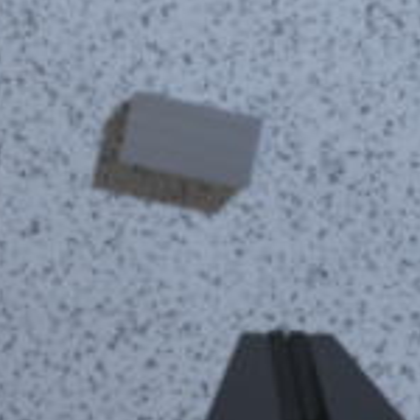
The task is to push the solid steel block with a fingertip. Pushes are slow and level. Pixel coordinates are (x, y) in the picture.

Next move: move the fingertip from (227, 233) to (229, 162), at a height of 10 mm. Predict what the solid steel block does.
It slides, and turns counterclockwise by about 25° (seen from above).

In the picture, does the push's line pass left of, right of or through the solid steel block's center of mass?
Right of it

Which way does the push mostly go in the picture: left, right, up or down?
up
